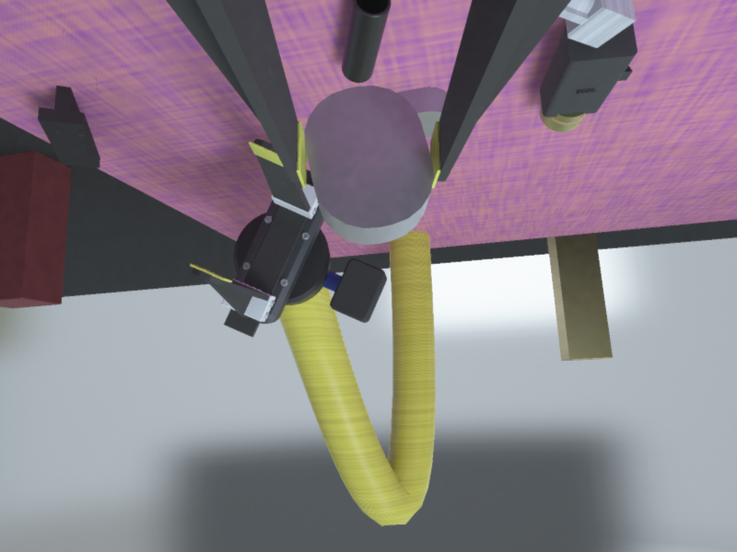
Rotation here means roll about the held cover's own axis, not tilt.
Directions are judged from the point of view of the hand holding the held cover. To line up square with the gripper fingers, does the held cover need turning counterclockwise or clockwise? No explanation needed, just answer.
Clockwise
